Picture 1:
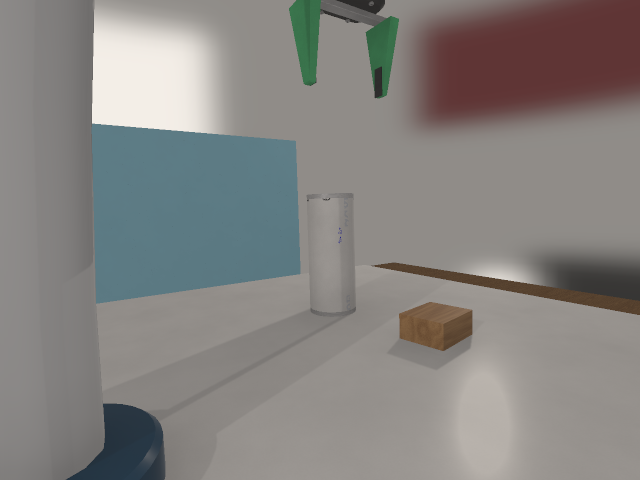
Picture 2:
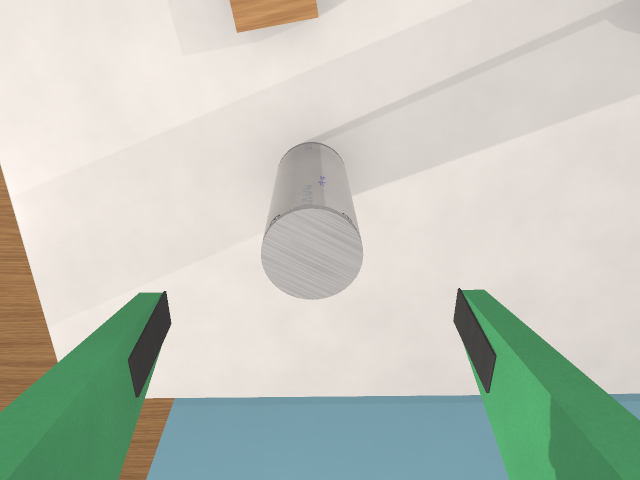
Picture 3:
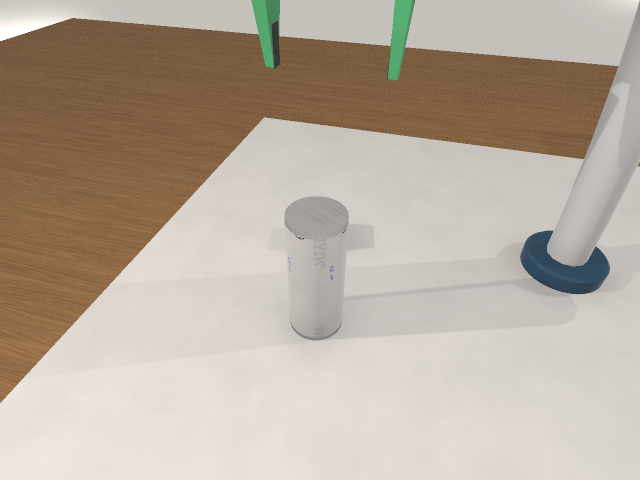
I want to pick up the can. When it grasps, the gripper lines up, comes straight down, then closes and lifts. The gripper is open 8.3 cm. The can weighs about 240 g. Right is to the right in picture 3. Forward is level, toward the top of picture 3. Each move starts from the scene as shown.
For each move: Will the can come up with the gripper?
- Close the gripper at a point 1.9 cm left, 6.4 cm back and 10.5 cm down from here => No.
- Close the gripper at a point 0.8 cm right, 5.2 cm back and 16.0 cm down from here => No.
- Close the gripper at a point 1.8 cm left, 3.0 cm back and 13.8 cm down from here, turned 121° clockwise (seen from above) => Yes.
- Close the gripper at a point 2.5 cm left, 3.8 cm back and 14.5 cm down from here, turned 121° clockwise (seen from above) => Yes.
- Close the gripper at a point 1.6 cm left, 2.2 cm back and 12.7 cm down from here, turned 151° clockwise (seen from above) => Yes.
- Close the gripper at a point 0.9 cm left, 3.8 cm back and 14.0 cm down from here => Yes.
